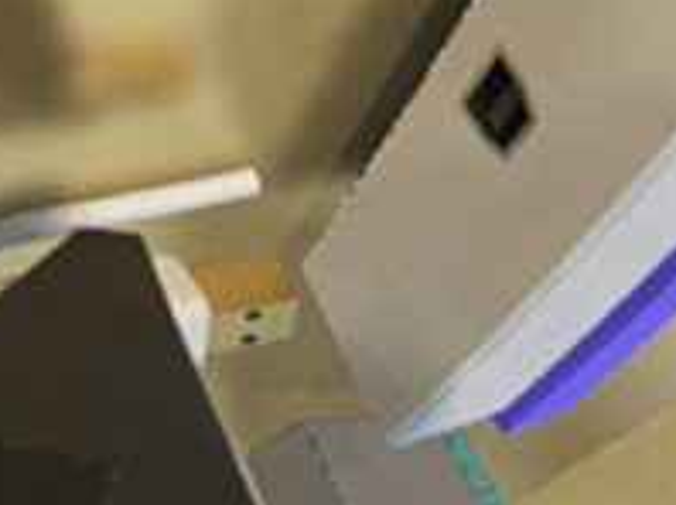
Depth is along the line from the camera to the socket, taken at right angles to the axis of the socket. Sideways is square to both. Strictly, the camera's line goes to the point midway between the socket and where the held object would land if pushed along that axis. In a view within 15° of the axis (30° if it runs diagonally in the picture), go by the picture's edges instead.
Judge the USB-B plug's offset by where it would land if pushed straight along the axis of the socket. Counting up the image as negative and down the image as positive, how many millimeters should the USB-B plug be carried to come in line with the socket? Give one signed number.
-15 mm

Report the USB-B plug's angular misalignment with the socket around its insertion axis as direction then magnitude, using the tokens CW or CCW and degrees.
CCW 24

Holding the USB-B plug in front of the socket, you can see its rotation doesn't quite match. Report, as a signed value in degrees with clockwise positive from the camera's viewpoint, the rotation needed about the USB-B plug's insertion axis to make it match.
+24 degrees

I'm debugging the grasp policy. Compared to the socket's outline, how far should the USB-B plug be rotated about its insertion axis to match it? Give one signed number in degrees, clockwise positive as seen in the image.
24°

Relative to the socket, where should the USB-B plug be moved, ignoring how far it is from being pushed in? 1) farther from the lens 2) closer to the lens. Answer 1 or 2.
2

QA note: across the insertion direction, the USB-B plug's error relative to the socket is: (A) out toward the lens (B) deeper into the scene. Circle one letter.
B

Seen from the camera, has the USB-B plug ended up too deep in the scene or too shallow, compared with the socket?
Too deep
